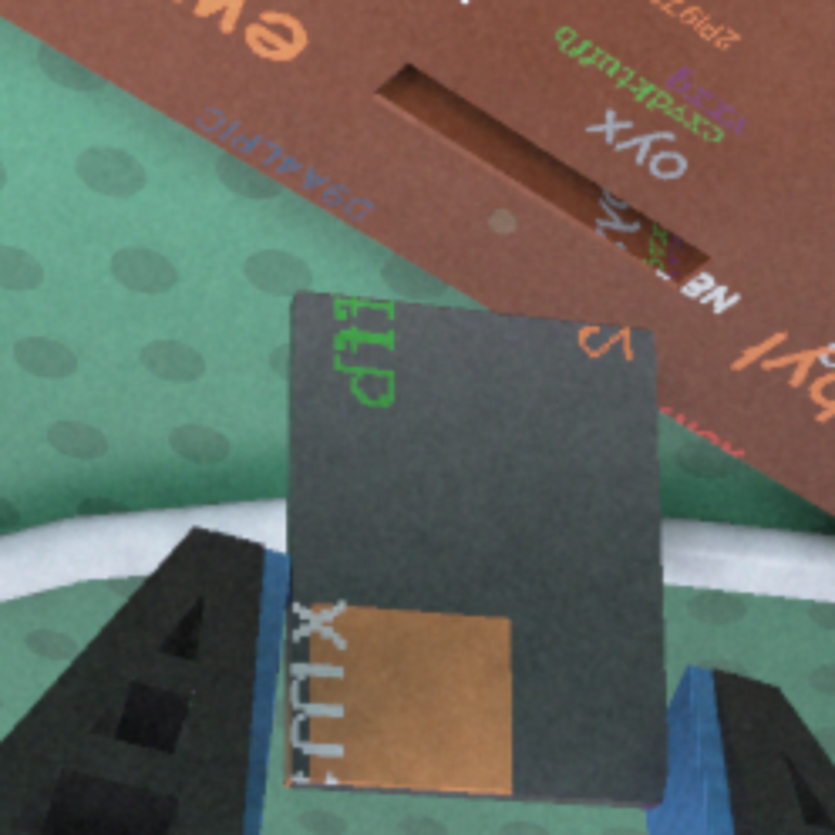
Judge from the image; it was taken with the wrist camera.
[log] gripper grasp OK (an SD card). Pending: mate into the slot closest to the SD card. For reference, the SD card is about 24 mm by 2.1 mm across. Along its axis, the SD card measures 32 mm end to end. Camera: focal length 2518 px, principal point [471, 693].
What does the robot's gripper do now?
Swing the SD card's rear end 9 degrees left and 15 degrees towards the camera, pivoting on its leading end. Twist it 20 degrees clockwise, as seen from its rear end. Move the SD card 3.4 mm right and 2.9 mm towards the camera. Then guide it straight in.
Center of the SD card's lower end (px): [474, 315]
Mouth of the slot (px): [548, 181]
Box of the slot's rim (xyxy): [376, 67, 711, 286]
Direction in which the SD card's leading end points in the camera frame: [-0.01, -0.96, 0.28]
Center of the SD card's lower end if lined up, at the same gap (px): [531, 294]
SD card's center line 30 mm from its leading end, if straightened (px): [410, 706]
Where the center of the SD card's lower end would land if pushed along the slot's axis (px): [493, 203]
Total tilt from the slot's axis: 18 degrees
